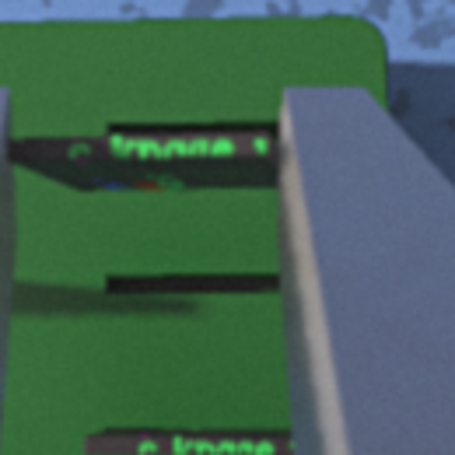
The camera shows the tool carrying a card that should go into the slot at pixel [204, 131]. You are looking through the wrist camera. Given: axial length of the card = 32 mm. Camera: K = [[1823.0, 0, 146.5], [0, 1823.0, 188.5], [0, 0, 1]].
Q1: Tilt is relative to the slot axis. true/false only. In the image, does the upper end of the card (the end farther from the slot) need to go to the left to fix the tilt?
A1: false

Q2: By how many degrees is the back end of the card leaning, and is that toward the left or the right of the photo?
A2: 4.1°, toward the left.

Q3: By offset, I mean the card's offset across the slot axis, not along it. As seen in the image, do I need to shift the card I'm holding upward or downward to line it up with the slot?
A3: upward

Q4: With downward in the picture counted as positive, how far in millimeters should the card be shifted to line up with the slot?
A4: -8.8 mm

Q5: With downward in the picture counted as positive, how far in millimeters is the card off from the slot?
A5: +8.8 mm
